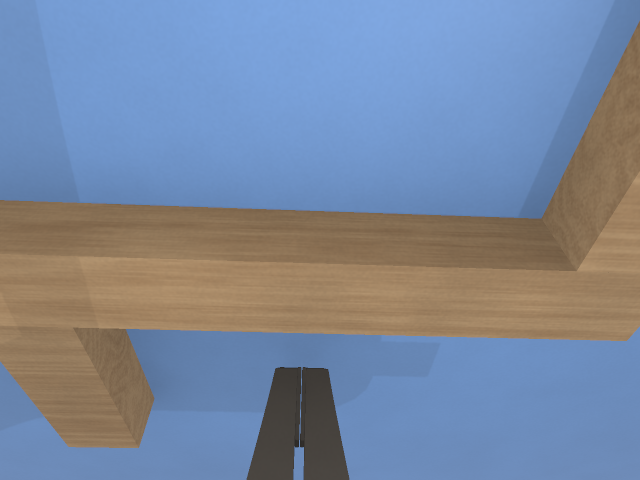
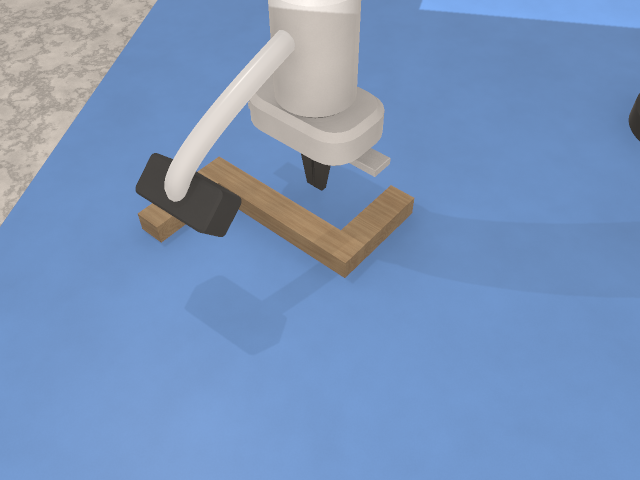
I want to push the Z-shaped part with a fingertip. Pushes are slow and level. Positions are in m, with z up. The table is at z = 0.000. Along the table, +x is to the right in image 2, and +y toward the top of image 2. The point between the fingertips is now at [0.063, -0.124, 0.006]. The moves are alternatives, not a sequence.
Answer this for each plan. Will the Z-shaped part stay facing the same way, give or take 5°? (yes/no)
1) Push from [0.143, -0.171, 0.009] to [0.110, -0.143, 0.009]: no
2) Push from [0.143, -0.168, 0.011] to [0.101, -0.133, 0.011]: no
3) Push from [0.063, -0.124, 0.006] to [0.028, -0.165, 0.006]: yes
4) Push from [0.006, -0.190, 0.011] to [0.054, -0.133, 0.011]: yes
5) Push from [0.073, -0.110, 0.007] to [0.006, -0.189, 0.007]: yes
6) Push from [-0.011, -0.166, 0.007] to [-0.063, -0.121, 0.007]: no
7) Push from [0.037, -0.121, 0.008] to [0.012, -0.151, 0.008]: no
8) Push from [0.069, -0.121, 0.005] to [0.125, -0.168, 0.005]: no
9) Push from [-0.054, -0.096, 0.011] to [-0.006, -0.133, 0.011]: yes
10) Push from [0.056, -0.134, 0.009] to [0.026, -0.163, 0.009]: yes
